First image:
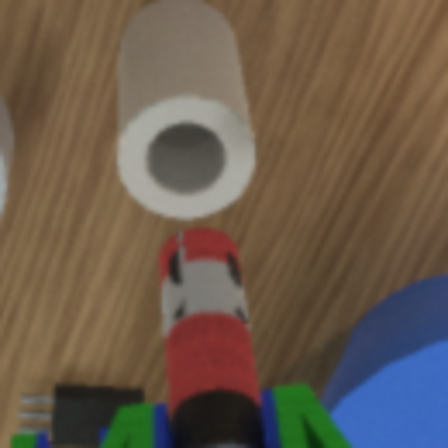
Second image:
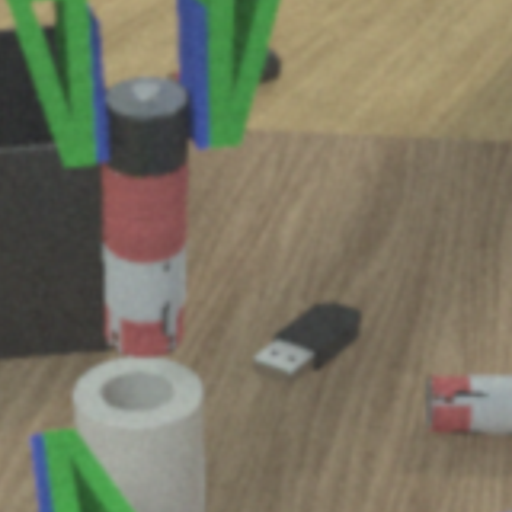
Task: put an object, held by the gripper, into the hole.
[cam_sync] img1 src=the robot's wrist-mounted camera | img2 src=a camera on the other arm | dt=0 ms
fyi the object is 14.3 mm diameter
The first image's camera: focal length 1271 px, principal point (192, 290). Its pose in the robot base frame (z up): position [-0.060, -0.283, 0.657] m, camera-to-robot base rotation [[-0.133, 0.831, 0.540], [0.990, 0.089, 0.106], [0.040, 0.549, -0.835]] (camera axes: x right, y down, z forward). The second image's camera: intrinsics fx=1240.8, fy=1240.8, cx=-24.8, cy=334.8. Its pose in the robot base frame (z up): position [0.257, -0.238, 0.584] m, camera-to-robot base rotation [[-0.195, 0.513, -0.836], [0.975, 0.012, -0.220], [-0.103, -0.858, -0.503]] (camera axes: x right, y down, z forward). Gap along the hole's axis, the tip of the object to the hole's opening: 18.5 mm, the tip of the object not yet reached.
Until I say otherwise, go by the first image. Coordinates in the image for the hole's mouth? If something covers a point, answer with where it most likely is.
(186, 159)
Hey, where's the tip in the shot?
(198, 256)
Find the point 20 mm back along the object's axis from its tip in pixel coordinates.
(207, 334)
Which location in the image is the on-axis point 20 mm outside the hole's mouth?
(190, 212)
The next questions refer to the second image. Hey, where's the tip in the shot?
(144, 335)
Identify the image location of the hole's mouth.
(137, 389)
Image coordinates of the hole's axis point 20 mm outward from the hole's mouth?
(134, 302)
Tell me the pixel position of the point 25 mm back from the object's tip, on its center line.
(145, 224)
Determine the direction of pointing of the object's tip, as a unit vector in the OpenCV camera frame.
[0.08, 0.77, 0.63]
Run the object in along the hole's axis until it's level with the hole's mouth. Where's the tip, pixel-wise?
(148, 417)
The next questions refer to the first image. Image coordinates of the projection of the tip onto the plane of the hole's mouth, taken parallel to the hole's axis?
(194, 205)
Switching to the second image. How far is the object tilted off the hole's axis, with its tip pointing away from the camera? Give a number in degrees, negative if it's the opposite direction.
9
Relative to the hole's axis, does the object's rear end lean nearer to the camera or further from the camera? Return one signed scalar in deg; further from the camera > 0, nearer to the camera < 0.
-9
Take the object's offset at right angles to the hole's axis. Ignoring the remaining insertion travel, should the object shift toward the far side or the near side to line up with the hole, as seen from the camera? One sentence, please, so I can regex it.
It should shift toward the far side.
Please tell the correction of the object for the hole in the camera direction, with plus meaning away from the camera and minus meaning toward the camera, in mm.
+9.9 mm
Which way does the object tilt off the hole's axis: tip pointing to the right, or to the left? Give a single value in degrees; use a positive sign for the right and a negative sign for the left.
-2
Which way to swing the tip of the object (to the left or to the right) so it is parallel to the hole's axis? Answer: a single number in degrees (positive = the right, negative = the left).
2
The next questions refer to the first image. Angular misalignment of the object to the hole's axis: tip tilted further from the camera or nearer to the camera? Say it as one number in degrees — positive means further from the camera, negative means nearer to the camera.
-9
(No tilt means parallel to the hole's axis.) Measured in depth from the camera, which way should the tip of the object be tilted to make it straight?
Away from the camera
